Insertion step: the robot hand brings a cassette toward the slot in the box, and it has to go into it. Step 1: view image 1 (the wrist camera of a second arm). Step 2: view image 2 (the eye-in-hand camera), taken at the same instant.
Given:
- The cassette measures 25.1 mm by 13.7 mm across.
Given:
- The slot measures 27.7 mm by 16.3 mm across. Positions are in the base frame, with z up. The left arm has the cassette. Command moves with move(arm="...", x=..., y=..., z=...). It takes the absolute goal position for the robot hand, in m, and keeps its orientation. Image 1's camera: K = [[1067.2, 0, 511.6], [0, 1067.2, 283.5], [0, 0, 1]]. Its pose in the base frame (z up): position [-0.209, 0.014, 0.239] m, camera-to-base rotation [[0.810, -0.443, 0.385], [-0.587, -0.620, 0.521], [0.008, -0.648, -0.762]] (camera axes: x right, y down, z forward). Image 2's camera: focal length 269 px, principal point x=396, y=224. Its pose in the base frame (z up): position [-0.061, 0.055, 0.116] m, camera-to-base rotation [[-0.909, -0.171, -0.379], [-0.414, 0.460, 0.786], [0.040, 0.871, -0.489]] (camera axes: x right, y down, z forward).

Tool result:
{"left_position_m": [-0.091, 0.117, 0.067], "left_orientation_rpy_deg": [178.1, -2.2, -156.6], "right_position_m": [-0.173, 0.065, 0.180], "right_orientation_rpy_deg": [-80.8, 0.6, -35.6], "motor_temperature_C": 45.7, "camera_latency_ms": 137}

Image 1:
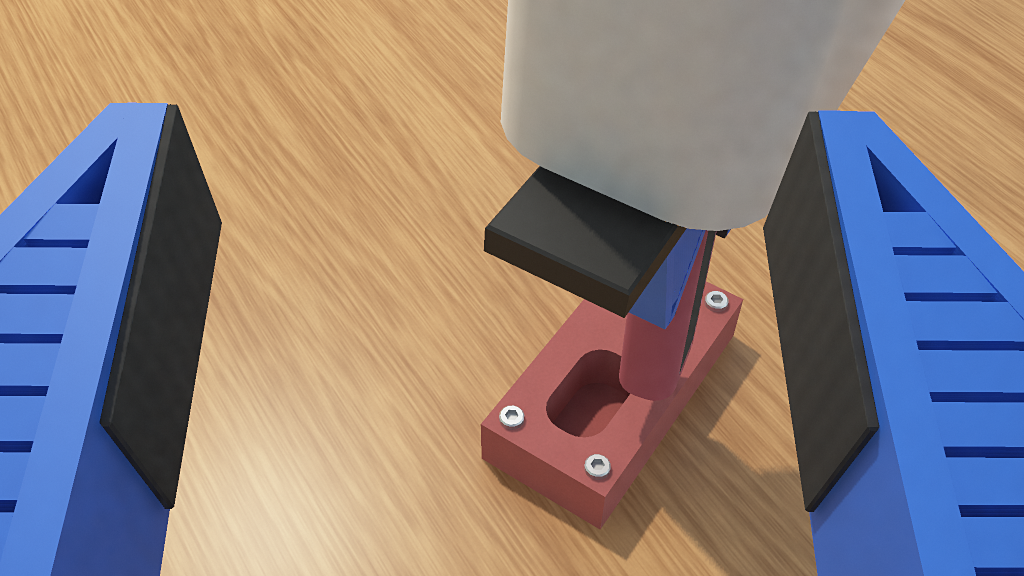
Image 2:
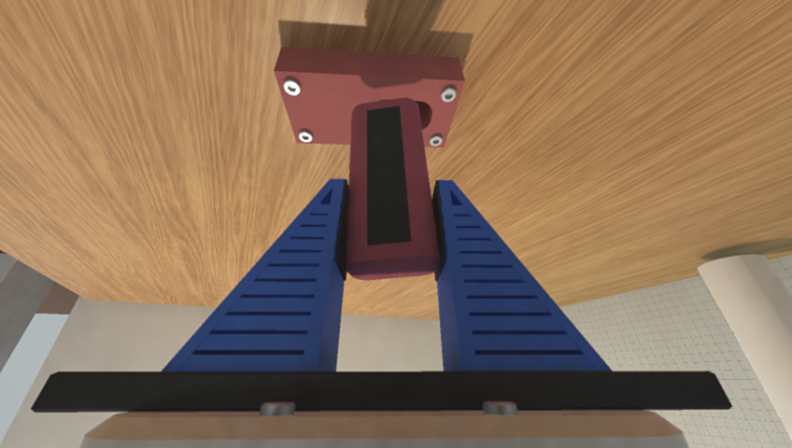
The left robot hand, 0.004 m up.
move(arm="left", x=-0.091, y=0.117, z=0.071)

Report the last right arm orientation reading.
[-80.8, 0.6, -35.6]

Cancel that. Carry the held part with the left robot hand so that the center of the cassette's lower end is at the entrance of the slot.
move(arm="left", x=-0.102, y=0.126, z=0.052)
